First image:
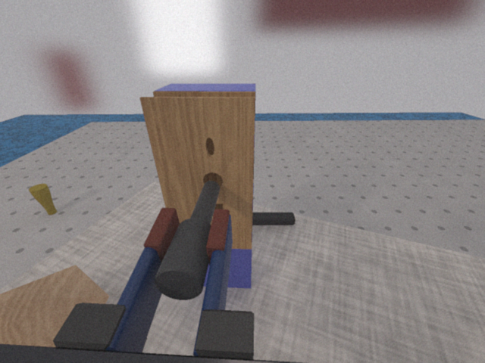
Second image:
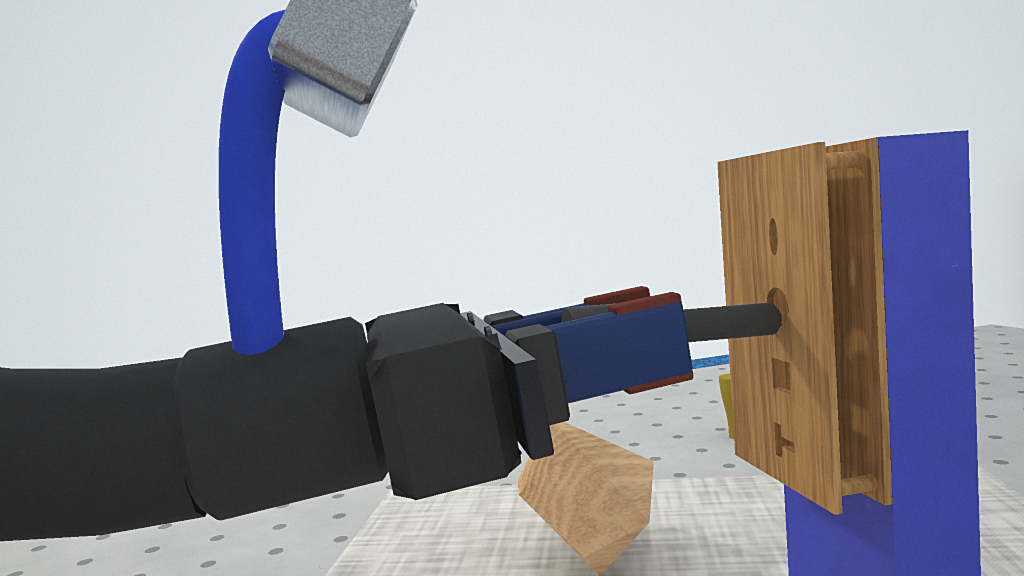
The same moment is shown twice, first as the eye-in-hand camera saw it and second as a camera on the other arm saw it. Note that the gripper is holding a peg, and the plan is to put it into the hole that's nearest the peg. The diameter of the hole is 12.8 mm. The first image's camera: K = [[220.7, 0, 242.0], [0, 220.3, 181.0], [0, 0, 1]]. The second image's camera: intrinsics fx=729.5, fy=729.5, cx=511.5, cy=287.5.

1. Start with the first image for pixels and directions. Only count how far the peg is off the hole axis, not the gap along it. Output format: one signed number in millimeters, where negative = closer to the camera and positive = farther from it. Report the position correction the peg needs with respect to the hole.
-4
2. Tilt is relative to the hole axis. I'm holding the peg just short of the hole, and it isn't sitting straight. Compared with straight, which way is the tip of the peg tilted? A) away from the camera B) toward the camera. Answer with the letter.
A
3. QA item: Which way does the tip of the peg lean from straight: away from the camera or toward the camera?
The tip leans 2° away from the camera.
